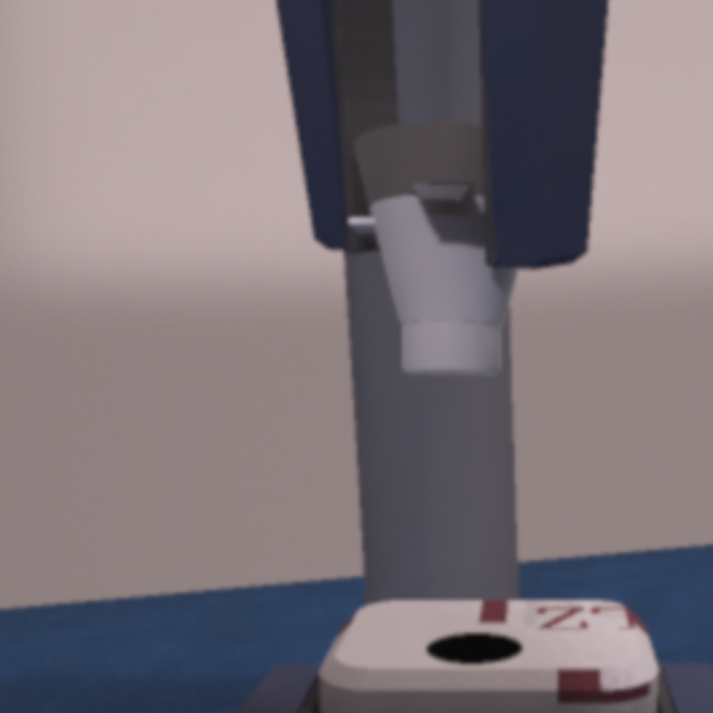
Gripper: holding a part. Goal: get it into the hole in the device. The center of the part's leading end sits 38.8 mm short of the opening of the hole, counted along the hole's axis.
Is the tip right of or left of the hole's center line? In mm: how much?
left, 3 mm
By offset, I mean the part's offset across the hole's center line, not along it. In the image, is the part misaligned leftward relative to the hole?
Yes
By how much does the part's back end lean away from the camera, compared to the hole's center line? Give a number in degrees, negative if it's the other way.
8
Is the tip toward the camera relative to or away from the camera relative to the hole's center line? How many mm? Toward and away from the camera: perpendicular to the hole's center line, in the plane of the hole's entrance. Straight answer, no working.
toward, 1 mm
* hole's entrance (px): (474, 647)
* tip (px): (451, 372)
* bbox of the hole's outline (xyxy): [426, 632, 522, 664]
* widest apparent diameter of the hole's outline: 97 px
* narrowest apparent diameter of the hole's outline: 32 px
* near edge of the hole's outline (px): (475, 664)
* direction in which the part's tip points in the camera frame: [-0.01, 1.00, 0.07]
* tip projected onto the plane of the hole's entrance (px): (456, 651)
